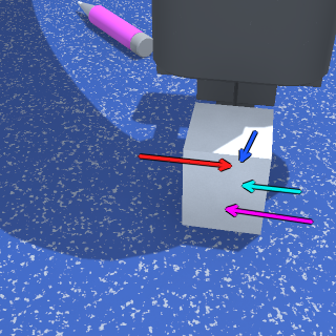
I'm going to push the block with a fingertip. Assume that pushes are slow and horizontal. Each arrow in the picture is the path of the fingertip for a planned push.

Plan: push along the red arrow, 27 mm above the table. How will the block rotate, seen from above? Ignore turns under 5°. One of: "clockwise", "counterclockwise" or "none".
none
